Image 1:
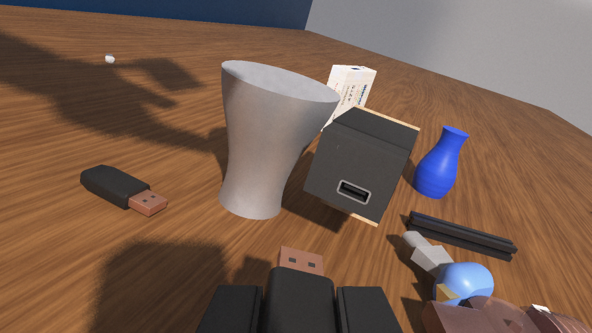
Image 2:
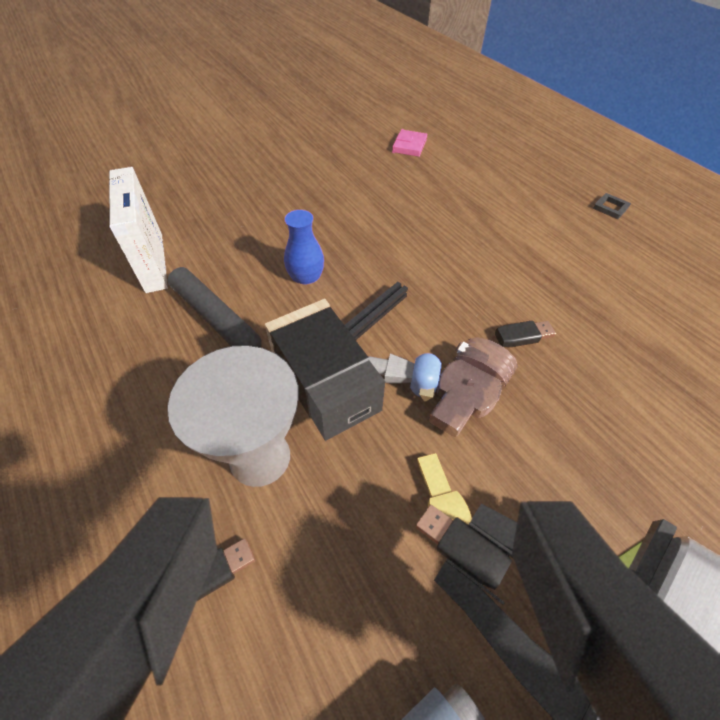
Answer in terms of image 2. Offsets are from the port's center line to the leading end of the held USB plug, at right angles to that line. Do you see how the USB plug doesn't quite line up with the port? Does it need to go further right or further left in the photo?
It needs to go further right.
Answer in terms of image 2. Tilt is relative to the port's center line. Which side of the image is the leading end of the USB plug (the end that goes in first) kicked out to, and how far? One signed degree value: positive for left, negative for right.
20.5°
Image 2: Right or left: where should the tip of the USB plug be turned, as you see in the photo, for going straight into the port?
right
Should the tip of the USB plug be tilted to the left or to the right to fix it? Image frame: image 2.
The tip should be tilted to the right.
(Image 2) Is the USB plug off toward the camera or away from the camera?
toward the camera
